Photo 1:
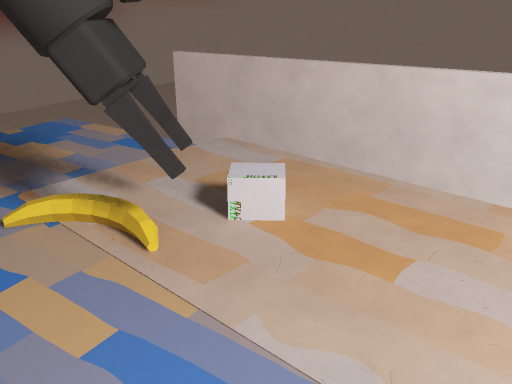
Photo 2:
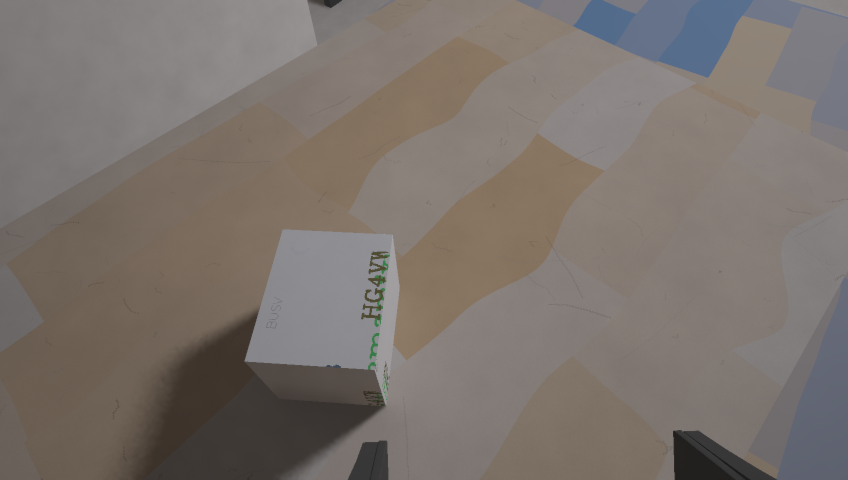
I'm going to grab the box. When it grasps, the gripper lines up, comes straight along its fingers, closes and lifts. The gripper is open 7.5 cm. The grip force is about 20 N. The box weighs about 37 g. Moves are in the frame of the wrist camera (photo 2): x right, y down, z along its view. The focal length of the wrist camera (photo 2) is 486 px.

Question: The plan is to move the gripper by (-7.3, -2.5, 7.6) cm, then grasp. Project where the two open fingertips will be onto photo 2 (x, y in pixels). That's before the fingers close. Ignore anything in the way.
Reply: (227, 321) and (406, 315)

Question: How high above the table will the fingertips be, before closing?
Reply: 3.8 cm

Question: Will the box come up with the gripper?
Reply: Yes
